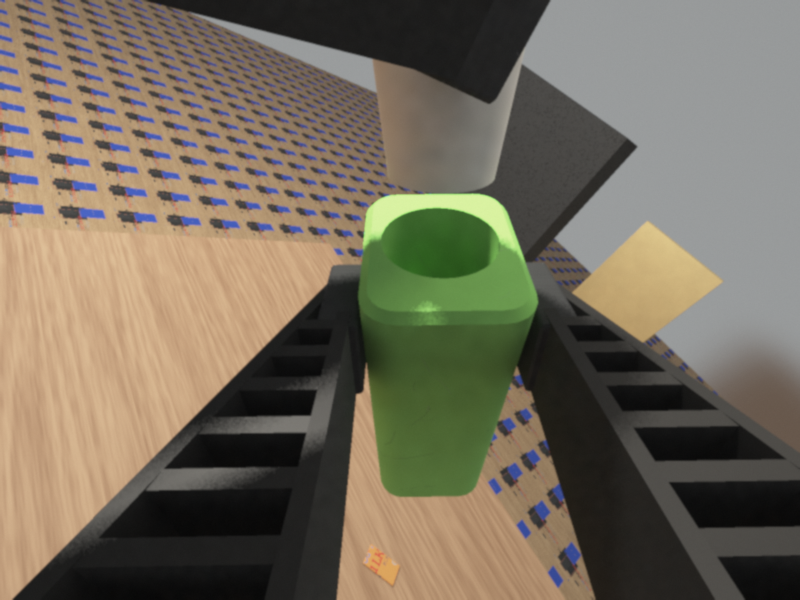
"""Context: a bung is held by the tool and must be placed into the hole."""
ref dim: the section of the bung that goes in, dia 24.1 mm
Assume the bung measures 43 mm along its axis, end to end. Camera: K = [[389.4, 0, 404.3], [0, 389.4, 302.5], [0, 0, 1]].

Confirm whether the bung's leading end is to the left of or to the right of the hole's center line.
left

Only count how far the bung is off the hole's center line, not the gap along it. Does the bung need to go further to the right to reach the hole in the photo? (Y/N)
Y

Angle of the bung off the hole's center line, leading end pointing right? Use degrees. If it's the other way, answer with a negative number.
+1.1

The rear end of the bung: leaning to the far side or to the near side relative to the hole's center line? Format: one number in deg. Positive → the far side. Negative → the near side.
+8.2

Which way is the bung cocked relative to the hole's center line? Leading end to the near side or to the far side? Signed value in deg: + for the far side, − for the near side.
-8.2

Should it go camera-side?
Yes.

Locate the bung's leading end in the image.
[440, 173]

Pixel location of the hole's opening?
[440, 239]

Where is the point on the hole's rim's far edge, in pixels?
[442, 207]

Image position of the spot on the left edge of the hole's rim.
[381, 235]

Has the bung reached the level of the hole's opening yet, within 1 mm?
no

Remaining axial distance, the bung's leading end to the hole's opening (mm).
13.3 mm

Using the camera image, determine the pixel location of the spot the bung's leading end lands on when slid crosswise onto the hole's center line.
[444, 179]

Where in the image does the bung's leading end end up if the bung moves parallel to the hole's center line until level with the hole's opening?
[437, 233]
